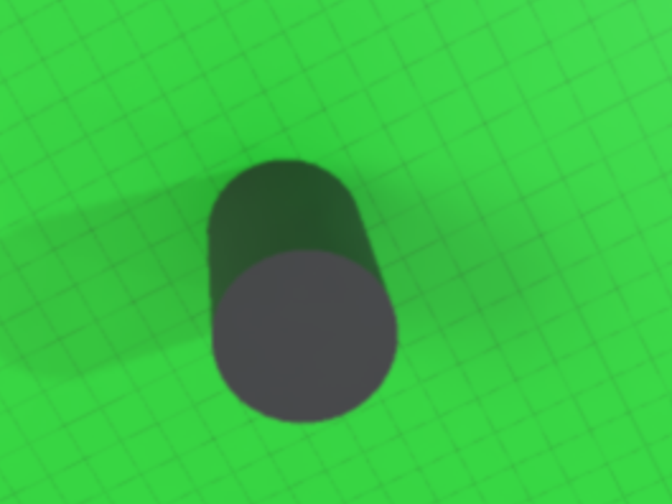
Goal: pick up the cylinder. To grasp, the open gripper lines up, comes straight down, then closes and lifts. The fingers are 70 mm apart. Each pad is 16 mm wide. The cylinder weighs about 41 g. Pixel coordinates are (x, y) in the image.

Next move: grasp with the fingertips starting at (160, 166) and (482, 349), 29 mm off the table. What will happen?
It's held firmly, and lifts cleanly.
